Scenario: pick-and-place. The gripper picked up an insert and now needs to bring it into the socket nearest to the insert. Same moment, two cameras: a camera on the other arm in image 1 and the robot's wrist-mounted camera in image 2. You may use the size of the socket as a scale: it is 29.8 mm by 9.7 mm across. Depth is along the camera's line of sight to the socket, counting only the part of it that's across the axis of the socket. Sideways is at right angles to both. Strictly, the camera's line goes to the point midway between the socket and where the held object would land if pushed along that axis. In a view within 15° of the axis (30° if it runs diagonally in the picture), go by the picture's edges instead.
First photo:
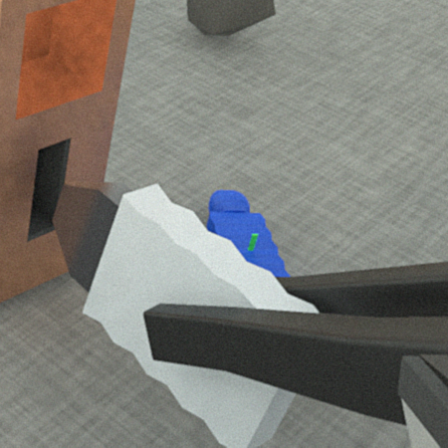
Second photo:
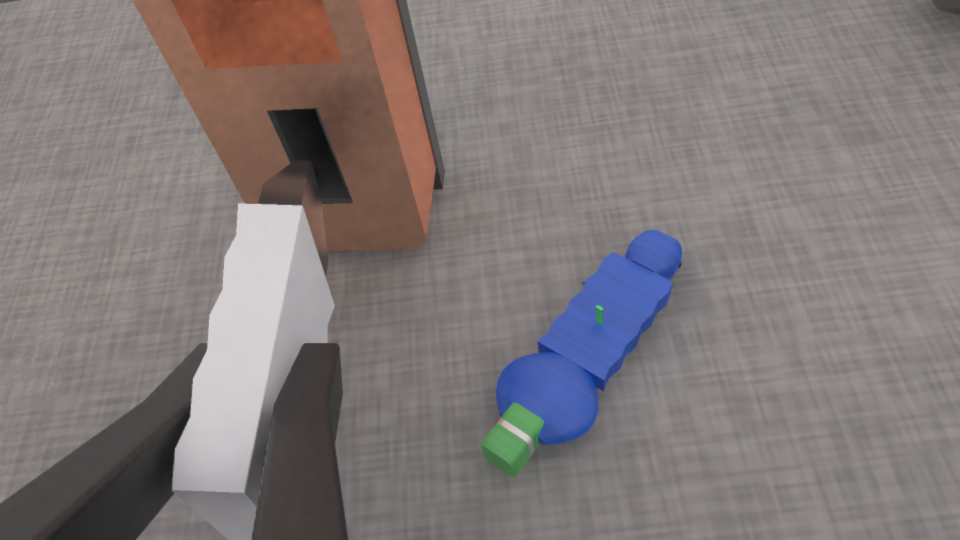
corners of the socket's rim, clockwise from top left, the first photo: [40, 151], [68, 141], [55, 227], [29, 238]
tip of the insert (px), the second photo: [307, 177]
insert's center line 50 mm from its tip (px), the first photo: [196, 316]
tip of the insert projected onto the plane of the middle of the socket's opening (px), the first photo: [48, 190]
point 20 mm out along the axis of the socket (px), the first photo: [96, 229]
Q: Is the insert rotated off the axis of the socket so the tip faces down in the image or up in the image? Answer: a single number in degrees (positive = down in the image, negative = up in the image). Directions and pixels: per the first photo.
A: -2
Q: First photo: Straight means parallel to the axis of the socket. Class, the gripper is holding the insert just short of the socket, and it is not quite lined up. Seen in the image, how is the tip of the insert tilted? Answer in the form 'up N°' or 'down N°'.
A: up 2°
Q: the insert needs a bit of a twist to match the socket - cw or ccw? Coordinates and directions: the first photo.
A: ccw
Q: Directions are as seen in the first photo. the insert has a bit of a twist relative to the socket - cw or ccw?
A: cw
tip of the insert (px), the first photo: [62, 201]
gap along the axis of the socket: 6.0 mm
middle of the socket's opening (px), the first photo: [48, 191]
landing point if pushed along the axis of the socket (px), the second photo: [312, 159]
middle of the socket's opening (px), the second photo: [312, 159]
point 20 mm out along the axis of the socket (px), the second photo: [295, 226]
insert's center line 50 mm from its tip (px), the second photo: [267, 377]
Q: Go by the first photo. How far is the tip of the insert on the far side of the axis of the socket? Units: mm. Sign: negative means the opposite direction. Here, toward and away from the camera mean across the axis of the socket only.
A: -0.2
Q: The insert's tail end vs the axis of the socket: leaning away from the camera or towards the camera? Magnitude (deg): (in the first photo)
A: away, 3°
